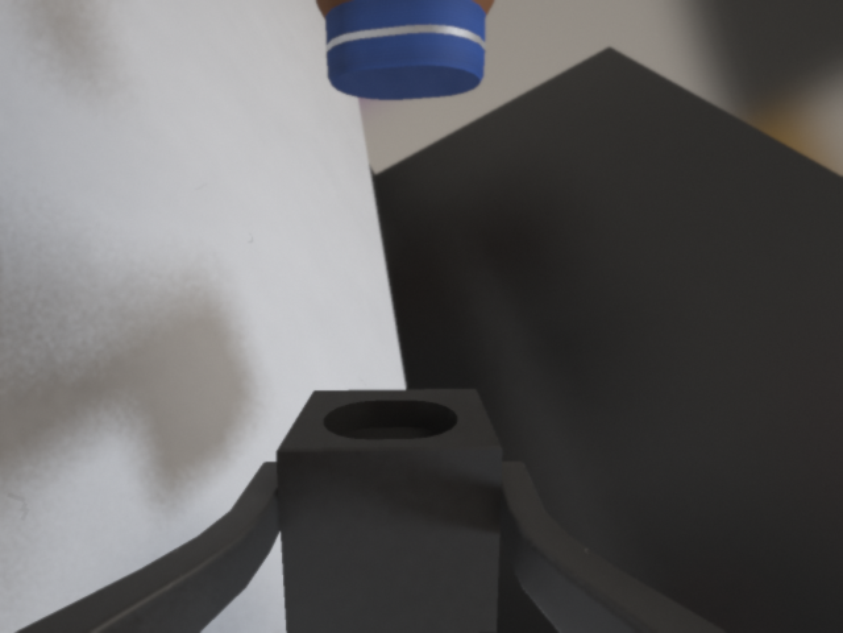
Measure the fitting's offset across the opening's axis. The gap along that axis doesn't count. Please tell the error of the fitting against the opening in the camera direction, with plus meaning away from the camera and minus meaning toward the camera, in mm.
-4.5 mm
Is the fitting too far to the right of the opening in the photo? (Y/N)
Y
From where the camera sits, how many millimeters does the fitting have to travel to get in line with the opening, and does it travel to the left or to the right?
3.2 mm, to the left
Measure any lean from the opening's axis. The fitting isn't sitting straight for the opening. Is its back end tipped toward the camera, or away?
Toward
